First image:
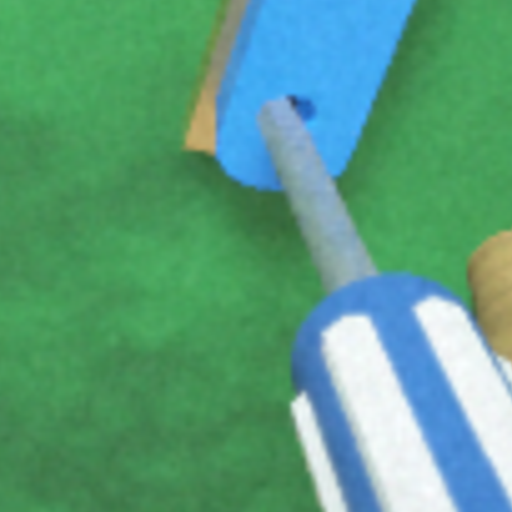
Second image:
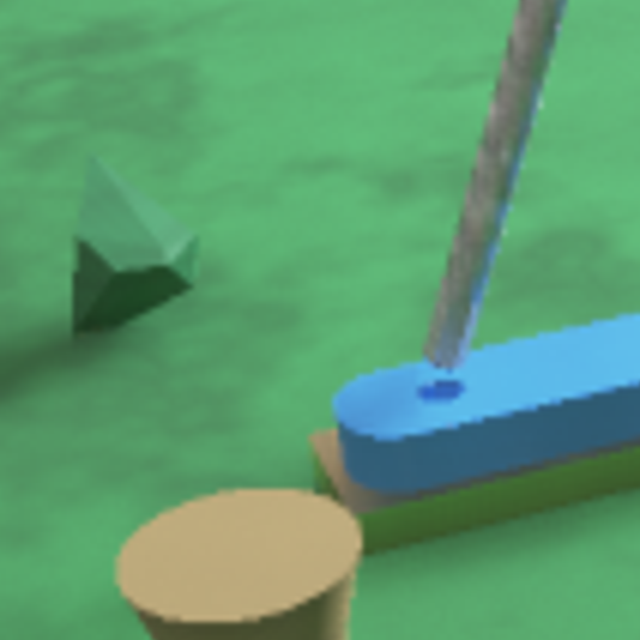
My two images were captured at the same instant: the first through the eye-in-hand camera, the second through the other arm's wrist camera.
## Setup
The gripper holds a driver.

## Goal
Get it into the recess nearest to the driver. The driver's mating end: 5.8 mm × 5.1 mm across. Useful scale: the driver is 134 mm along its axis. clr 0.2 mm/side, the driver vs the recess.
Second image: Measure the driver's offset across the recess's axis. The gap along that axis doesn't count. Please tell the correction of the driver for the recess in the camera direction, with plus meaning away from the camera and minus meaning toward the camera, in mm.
-3.1 mm
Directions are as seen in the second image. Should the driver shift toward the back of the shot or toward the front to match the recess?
Toward the front
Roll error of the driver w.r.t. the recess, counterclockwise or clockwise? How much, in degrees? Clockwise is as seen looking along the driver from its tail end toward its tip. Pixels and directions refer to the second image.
Can't tell exactly from this view: somewhere between 12° clockwise and 20° counterclockwise. A closer look or another angle would help.
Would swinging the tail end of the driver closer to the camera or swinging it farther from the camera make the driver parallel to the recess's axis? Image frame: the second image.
closer
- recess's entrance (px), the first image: [294, 114]
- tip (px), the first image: [276, 116]
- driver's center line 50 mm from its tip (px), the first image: [352, 284]
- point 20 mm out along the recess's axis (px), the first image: [303, 219]
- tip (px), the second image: [442, 362]
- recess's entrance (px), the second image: [441, 390]
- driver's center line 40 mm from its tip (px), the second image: [522, 75]
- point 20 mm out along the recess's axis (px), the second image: [424, 252]
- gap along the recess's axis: 2.5 mm
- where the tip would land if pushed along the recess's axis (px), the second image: [444, 379]
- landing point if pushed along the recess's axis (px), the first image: [275, 103]
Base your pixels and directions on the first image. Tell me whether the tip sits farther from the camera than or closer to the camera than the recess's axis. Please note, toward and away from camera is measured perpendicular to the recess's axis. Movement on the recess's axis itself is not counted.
closer
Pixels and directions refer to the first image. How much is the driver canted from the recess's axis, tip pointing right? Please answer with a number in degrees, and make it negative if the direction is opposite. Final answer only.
-8
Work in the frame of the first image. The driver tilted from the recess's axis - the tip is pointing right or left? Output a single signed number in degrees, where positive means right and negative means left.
-8
